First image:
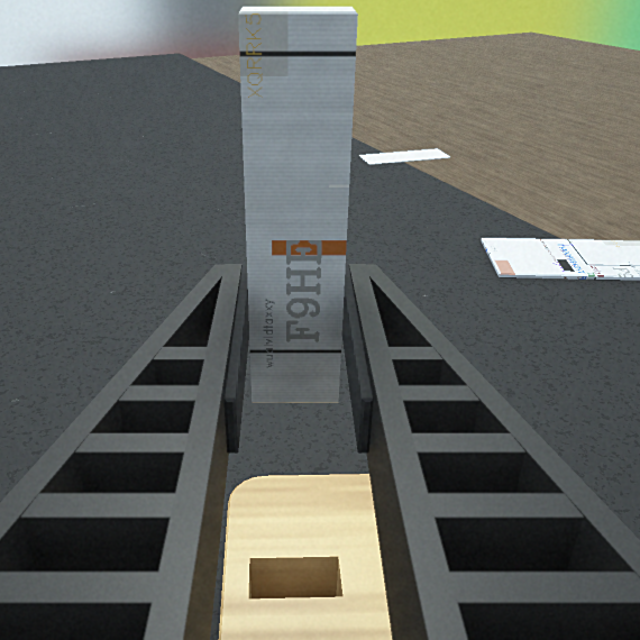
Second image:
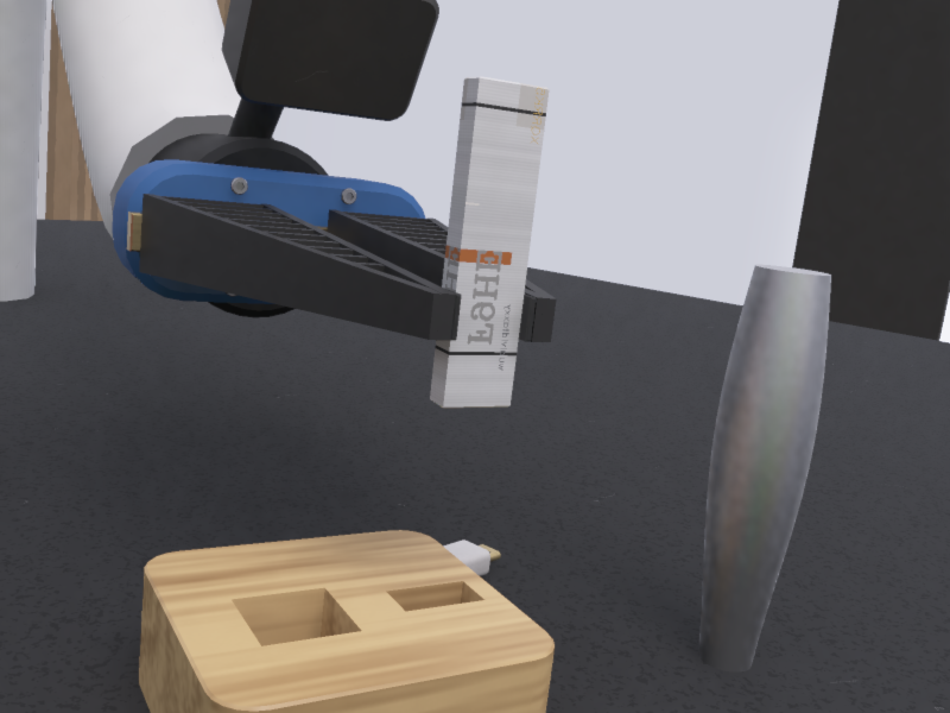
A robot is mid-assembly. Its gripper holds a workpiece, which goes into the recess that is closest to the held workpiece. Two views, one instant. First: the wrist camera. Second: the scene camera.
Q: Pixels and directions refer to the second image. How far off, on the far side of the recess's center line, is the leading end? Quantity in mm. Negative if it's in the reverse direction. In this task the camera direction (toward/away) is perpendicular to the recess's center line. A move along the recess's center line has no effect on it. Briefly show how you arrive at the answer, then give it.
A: The second image: leading end at (470,404), recess at (435,595)
The first image: leading end at (295,393), recess at (294,577)
Let g be the gap along the axis, d the offset away from the second image's camera, and s the offset to the right in the second image
s ≈ 2.6 mm
In the second image it looks 37.7 mm out along the axis: 0.91 g + 0.42 d = 37.7
In the first image it looks 30.4 mm out along the axis: 0.61 g - 0.7 d + 0.37 s = 30.4
Solving: g = 43.4 mm, d = -4.2 mm
So: -4.2
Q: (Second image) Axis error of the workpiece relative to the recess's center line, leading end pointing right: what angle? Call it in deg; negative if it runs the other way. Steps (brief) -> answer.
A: Leading end at (470,404)
50 mm back along its center line: (499,150)
If it were straight, that would be at (499,150)
The difference has a component of 0.0 px left
At about 5.25 px/mm, that's 0.0 / 5.25 = 0.0 mm
Its back end leans asin(0.0 / 50) = 0° that way
So: 0
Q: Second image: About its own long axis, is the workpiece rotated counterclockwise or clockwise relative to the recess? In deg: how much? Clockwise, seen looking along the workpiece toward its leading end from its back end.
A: Clockwise, 1 degree
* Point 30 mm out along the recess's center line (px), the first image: (295,468)
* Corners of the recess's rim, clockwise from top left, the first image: (249,558), (338,556), (343,596), (248,599)
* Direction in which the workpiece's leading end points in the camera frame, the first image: [0.00, 0.86, 0.51]
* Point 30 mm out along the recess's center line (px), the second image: (450,460)
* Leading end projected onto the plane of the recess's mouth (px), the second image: (446,605)
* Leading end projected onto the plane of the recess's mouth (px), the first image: (293,557)
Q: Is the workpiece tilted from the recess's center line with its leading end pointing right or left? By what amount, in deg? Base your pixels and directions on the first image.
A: 0 degrees
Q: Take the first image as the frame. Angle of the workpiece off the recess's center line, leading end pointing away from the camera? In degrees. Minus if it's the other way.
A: 0
